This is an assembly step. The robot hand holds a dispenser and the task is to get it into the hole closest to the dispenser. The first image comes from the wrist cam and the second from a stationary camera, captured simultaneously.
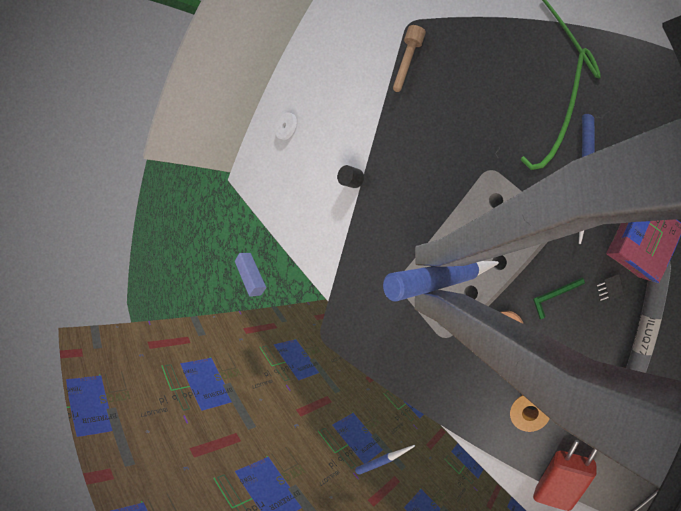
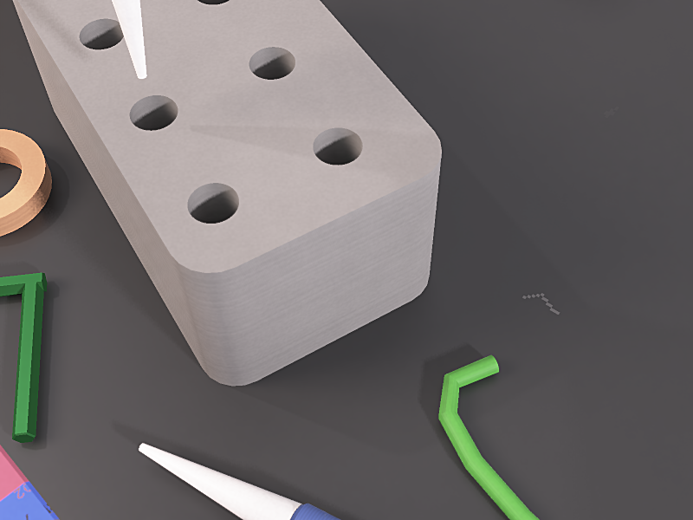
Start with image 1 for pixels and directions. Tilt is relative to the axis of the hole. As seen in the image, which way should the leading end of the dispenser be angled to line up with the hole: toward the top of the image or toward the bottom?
bottom
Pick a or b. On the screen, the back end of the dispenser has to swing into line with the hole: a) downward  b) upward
b
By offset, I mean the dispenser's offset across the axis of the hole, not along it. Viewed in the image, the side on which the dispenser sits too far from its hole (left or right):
Right
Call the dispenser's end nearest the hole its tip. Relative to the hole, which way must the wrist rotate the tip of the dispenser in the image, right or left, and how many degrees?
Left, 10 degrees
